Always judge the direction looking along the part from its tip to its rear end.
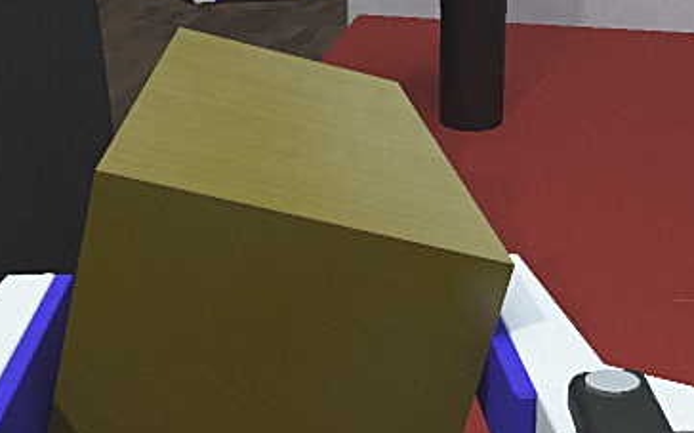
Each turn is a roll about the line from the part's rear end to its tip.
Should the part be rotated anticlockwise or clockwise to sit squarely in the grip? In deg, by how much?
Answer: clockwise, 16°
